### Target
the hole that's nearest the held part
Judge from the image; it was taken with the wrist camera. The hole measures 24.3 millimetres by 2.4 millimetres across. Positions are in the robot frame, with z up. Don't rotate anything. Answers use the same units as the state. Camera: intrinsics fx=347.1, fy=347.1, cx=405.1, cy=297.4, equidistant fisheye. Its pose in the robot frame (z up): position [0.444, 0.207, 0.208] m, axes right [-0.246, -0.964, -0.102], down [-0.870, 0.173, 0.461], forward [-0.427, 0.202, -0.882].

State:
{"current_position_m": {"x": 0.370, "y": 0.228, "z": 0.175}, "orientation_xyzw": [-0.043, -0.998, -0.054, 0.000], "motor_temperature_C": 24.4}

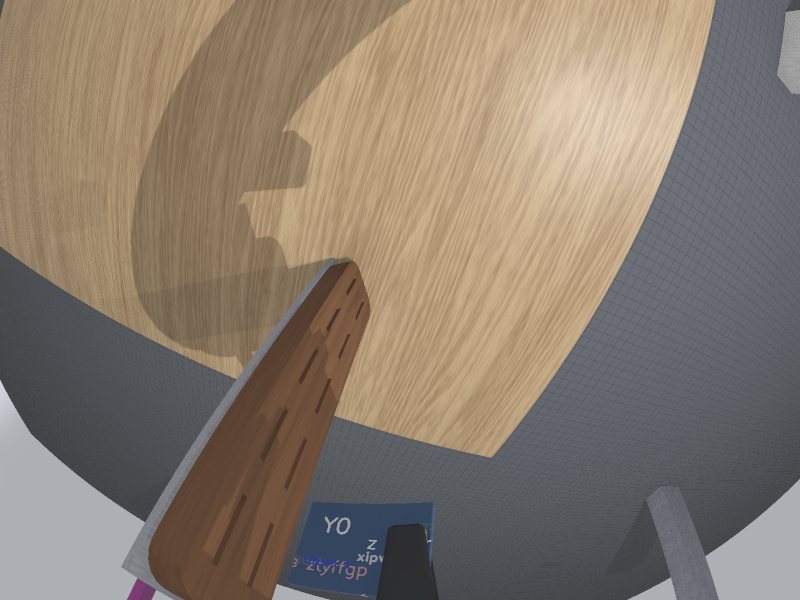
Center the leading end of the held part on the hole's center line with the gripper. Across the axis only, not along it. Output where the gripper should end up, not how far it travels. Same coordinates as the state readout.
{"x": 0.370, "y": 0.228, "z": 0.175}
